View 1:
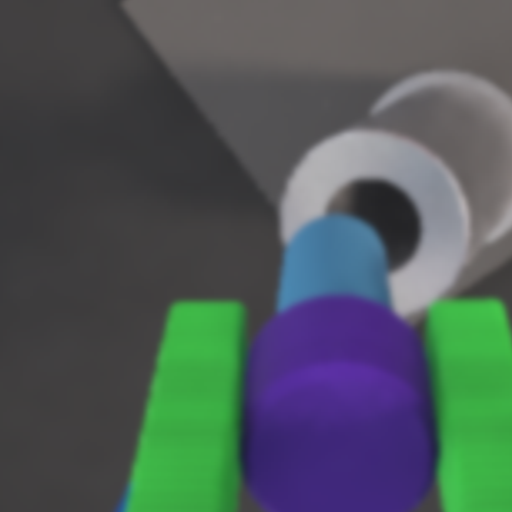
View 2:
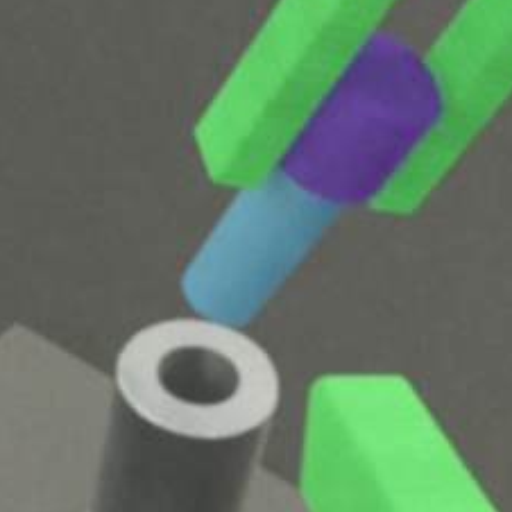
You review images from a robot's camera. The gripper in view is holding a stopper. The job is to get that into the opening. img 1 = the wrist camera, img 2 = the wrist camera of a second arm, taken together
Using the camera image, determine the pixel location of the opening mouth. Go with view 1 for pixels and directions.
[372, 227]
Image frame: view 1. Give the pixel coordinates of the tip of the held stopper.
[334, 261]
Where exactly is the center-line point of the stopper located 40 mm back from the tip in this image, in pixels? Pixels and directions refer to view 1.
[338, 430]
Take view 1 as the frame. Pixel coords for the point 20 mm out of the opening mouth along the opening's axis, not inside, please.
[326, 267]
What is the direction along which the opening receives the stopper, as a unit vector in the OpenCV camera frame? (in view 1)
[0.26, -0.31, 0.91]
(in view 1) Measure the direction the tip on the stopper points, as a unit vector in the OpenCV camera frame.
[-0.04, -0.44, 0.90]
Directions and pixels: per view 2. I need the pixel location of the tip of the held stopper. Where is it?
[218, 295]
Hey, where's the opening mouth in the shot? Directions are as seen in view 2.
[198, 375]
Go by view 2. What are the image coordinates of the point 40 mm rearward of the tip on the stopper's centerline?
[365, 99]
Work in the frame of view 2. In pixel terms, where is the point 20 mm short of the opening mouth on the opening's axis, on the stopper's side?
[221, 279]
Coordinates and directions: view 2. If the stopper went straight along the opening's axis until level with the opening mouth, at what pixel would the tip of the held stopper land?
[198, 375]
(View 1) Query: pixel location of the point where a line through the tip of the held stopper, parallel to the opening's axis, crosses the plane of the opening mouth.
[372, 228]
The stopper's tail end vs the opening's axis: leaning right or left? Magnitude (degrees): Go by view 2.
Right, 18°
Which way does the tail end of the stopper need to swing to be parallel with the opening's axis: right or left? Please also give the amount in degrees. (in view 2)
Left, 18°
